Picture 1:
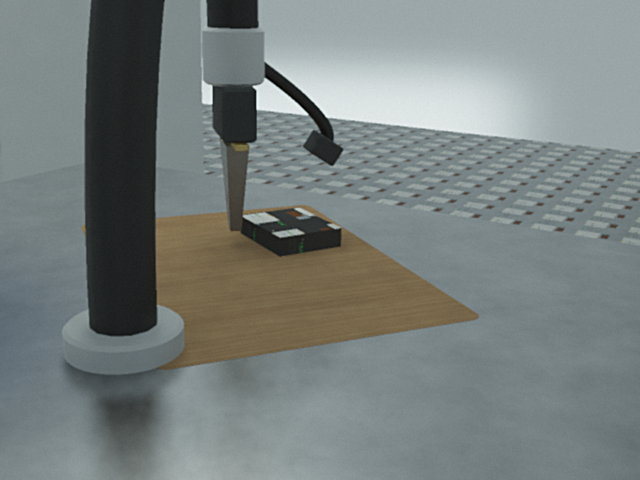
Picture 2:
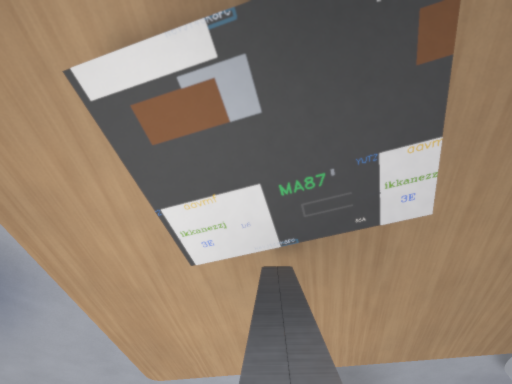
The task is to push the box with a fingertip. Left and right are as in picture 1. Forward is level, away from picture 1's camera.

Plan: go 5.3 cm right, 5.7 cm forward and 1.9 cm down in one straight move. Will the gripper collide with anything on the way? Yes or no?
Yes
